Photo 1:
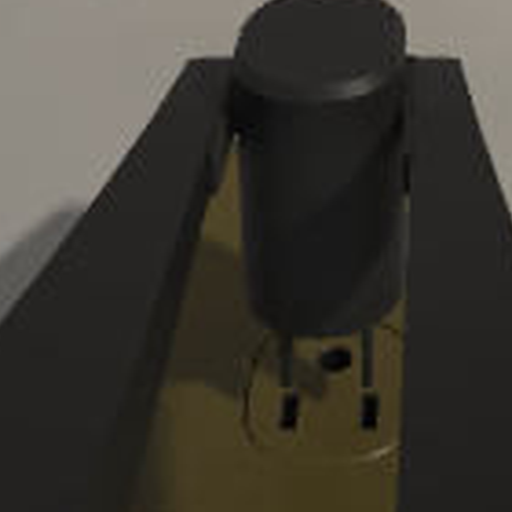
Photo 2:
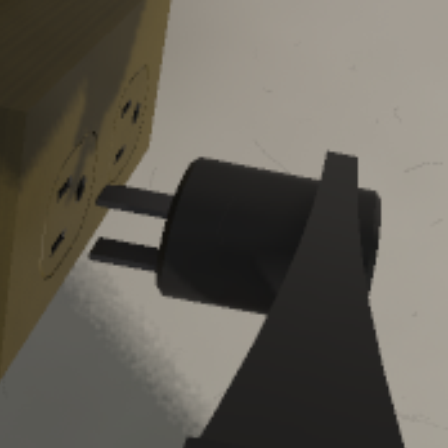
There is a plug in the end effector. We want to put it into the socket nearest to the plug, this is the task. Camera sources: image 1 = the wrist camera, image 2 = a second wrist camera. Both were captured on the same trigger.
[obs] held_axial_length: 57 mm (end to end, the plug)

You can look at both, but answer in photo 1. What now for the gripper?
It's lined up and straight, so slide it straight in.
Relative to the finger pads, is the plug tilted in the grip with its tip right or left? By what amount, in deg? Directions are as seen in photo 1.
Right, 0.1°
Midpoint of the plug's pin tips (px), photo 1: (330, 349)
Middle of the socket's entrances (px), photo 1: (332, 385)
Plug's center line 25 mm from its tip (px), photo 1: (326, 218)
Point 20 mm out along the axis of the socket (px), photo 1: (328, 283)
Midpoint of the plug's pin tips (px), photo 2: (104, 208)
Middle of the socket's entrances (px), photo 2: (70, 202)
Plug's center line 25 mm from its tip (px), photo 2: (221, 231)
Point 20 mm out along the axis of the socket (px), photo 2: (164, 220)
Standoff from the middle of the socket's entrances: 7.2 mm
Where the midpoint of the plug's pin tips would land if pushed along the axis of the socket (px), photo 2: (70, 202)
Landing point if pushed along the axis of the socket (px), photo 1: (331, 385)
